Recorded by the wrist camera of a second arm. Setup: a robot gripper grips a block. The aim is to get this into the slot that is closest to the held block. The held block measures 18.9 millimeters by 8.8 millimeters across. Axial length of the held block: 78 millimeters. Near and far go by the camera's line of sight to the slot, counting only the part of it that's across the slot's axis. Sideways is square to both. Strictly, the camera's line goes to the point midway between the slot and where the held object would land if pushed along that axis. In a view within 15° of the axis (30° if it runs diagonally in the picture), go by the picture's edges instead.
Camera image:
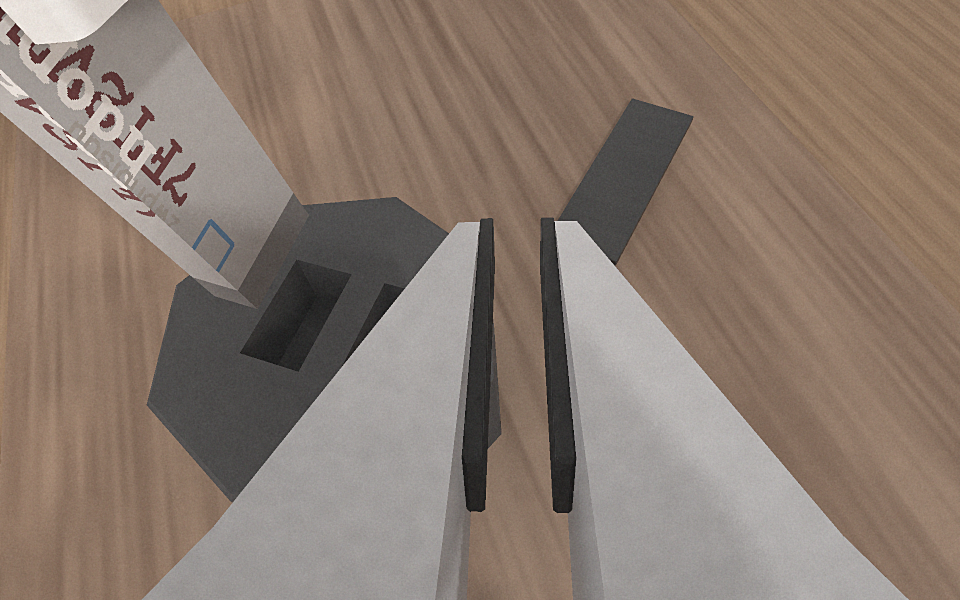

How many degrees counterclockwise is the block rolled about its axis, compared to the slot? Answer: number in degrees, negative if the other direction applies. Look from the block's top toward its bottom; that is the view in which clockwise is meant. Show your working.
Across its bottom, its midline runs from [240, 300] to [287, 216]
Matched to the slot, that would run from [241, 300] to [286, 216]
So it's rolled about 1° clockwise
=> -1
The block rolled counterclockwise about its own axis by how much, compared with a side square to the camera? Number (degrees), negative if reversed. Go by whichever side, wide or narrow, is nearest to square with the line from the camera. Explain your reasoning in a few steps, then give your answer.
Across its bottom, its midline runs from [240, 300] to [287, 216]
Square to the camera, that would run from [224, 289] to [304, 225]
So it's rolled about 27° counterclockwise
=> 27
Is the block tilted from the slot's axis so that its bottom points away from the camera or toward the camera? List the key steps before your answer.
If it were straight, the block would be seen about 42° from end-on
It's seen about 41° from end-on
Its top leans 42 - 41 = 1° toward the camera, so its bottom points away from the camera
=> Away
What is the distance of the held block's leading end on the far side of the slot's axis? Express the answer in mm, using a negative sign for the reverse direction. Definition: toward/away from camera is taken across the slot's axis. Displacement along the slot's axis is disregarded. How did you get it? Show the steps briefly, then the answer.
Bottom at [265, 257], slot at [297, 312]
Gap along the axis ≈ 19.7 mm
Pushed straight in, it lands at [300, 315]
Its miss has a component of 4.6 px toward the camera
Scale that way ≈ 4.08 px/mm
Offset = 4.6 / 4.08 = 1.1 mm
=> -1.1
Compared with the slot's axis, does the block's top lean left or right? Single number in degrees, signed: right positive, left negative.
-7
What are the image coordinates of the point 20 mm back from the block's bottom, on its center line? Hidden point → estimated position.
[202, 187]
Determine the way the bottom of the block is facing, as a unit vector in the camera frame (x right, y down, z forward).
[0.16, 0.45, 0.88]
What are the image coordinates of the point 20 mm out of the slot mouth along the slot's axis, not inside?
[260, 252]
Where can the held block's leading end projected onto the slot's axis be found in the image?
[261, 253]
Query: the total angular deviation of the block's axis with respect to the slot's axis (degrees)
7
